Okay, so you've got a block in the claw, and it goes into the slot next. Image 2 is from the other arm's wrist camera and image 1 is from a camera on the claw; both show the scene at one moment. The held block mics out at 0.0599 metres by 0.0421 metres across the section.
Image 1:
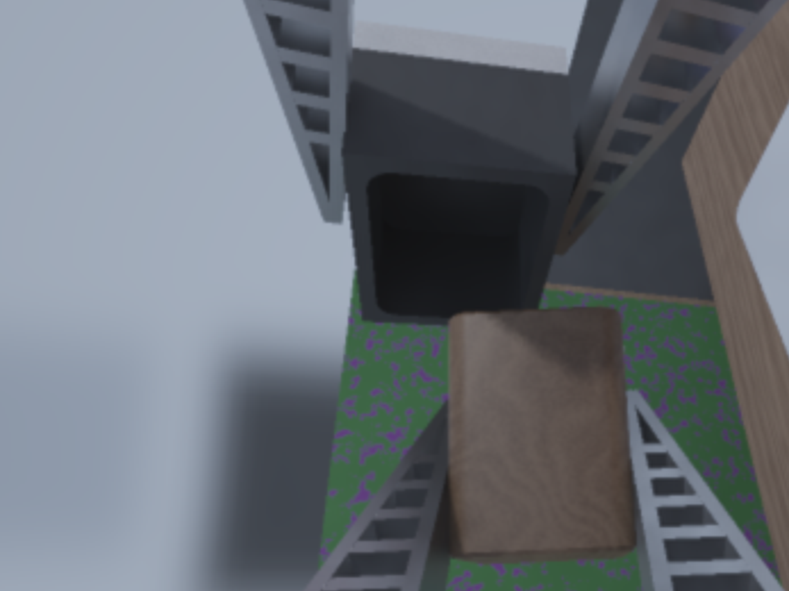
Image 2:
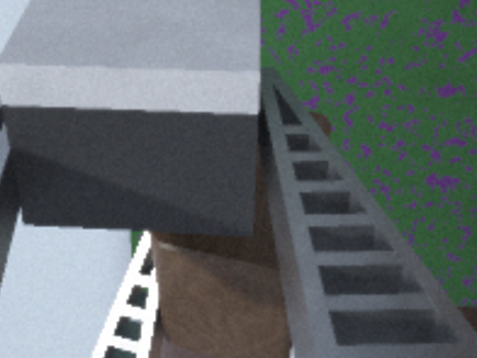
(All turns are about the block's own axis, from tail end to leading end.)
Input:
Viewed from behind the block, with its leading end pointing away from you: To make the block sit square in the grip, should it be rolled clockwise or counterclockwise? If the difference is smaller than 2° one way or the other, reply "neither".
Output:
neither
